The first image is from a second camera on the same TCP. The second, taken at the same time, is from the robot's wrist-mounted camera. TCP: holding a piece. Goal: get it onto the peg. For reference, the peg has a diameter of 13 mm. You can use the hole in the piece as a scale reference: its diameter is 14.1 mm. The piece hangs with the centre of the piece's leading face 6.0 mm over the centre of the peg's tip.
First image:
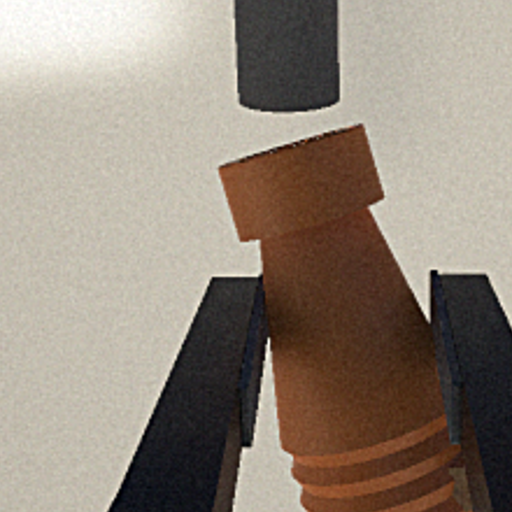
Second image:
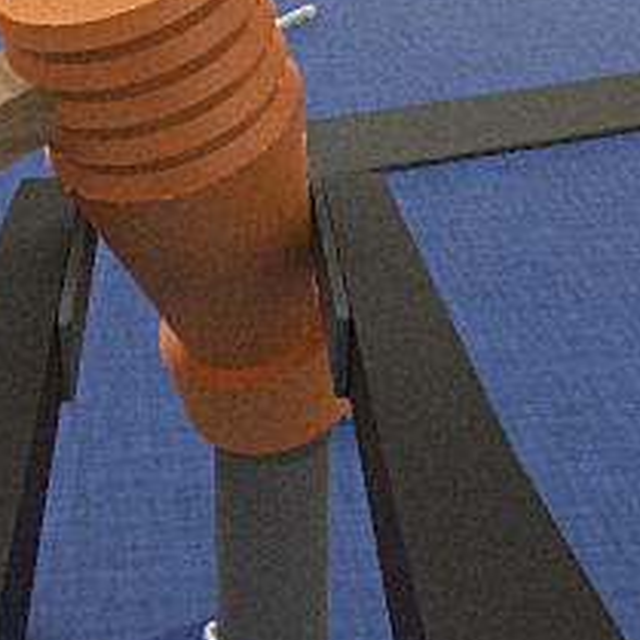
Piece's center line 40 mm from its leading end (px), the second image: (164, 92)
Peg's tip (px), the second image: (272, 429)
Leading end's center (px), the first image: (290, 144)
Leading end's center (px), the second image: (273, 382)
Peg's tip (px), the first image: (289, 99)
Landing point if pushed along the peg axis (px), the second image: (273, 430)
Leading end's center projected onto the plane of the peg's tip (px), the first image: (288, 99)
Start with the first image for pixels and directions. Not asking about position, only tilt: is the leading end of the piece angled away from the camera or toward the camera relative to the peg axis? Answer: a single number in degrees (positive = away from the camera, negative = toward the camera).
15.2
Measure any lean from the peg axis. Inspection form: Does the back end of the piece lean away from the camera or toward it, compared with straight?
The back end leans 15.2° toward the camera.
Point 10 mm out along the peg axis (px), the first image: (291, 173)
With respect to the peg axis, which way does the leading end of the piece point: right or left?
Left
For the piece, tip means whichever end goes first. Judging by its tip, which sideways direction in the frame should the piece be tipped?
Right
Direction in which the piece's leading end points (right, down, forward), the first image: [-0.28, -0.96, -0.07]
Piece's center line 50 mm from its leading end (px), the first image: (397, 502)
